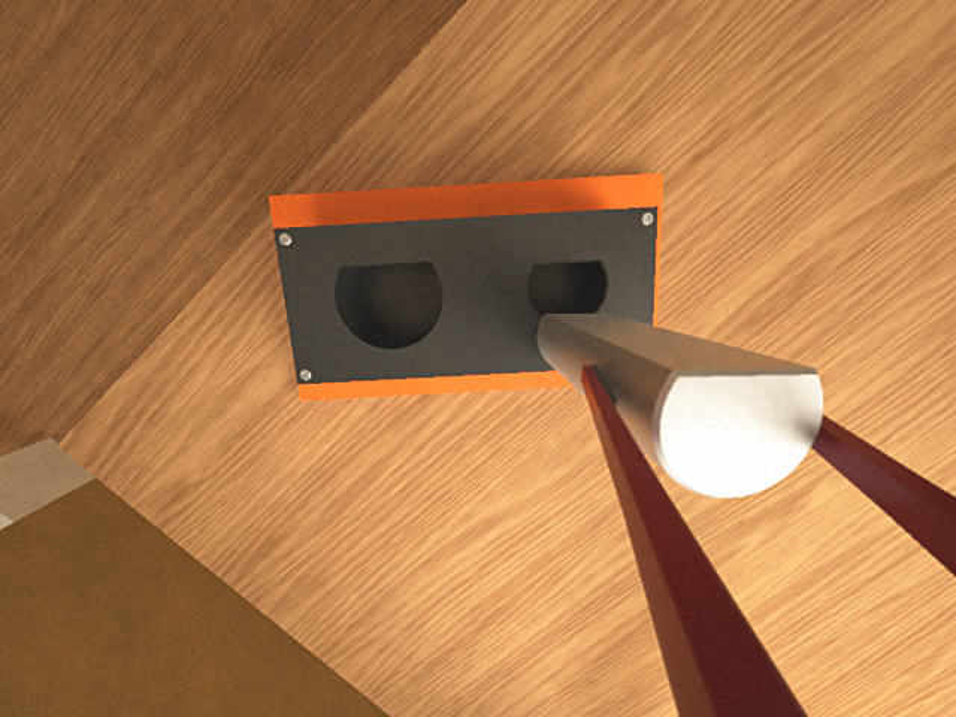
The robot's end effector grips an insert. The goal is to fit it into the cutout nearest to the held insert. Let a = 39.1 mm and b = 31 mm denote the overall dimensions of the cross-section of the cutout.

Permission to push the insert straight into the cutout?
Not yet. Tilt the insert's rear end 4° left, pivoting on its tip. Twist it 3° counterclockwise, as seen from its rear end. Shift the insert 0.003 m left and 0.024 m up in the image. Then push it straight in.
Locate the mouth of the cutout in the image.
x=567, y=286
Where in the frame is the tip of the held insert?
x=573, y=334
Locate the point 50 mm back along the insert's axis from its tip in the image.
x=612, y=354
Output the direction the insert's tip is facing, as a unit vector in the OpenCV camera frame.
[-0.06, -0.21, 0.98]
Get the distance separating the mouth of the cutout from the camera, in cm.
20.9 cm
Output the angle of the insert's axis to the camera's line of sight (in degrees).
19°
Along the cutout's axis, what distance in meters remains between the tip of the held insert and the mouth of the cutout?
Hard to tell when looking along the axis: roughly 0.000 to 0.017 m. A side view would help.
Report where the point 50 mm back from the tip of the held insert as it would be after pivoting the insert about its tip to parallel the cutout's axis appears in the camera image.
x=604, y=355
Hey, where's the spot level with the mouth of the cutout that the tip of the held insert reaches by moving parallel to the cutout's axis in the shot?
x=571, y=333
